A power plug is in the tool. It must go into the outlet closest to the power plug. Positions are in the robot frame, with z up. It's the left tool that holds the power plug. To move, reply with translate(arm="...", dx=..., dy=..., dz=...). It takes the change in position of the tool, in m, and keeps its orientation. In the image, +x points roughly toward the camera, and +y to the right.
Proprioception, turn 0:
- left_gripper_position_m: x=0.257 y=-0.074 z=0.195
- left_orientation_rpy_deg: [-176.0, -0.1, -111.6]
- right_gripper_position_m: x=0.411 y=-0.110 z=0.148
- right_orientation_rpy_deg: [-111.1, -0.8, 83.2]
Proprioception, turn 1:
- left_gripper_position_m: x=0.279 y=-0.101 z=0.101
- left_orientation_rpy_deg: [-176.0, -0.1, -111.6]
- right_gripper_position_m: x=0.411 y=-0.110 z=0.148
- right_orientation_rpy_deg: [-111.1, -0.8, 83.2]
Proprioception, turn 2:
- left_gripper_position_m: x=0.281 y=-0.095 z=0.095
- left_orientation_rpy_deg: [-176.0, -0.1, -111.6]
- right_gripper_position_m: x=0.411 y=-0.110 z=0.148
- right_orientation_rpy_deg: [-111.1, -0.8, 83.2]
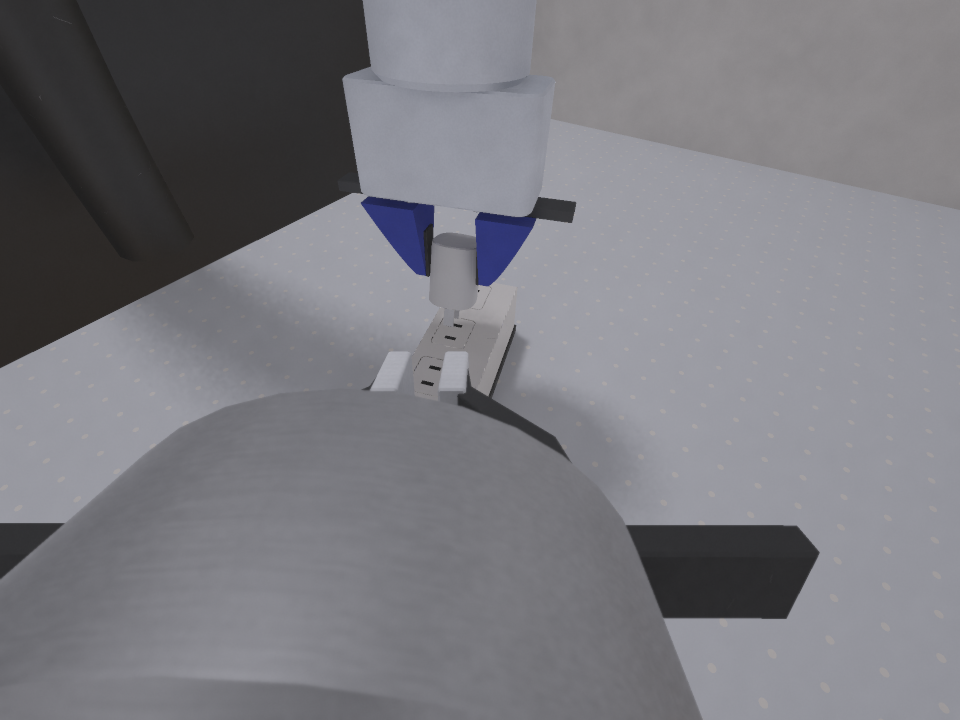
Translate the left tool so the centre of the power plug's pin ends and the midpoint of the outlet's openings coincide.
translate(arm="left", dx=-0.003, dy=0.001, dz=-0.011)
